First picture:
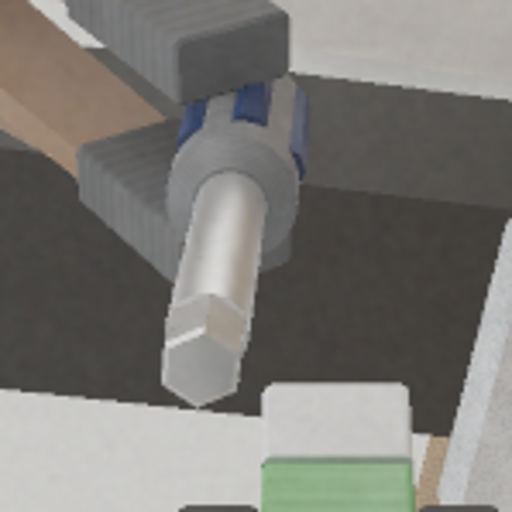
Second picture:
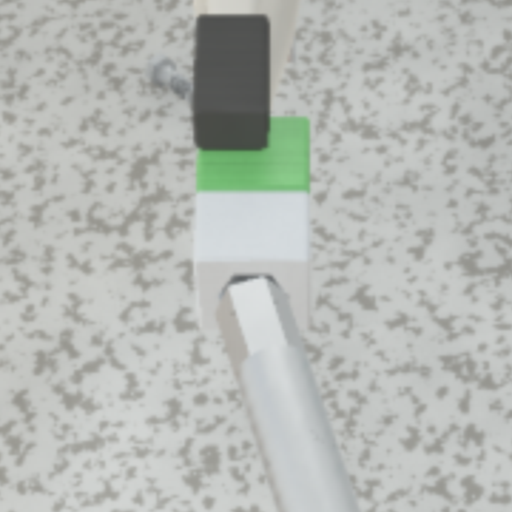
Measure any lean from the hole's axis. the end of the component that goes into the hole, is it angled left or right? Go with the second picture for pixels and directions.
left

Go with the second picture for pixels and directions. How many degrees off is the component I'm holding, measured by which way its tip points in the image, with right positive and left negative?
-15°

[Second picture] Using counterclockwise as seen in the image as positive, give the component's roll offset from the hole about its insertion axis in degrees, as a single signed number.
6

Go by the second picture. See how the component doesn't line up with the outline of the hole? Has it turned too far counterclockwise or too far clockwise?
counterclockwise

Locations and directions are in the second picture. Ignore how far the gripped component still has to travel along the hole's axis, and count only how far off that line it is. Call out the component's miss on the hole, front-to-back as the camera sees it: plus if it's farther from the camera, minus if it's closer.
-12.0 mm

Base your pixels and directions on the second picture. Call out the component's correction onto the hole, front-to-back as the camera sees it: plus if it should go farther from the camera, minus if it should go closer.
+12.0 mm

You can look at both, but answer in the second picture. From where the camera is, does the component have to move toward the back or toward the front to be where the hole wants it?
back
